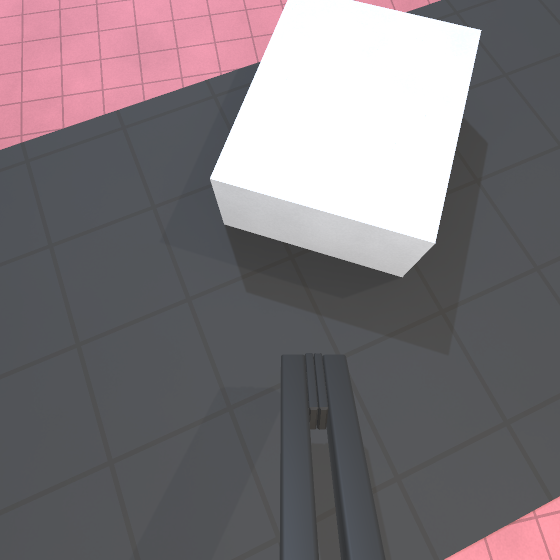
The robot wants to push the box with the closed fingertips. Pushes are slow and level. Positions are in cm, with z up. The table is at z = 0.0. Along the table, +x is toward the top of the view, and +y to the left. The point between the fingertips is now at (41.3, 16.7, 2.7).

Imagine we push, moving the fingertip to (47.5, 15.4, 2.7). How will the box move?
It slides along with almost no turn.
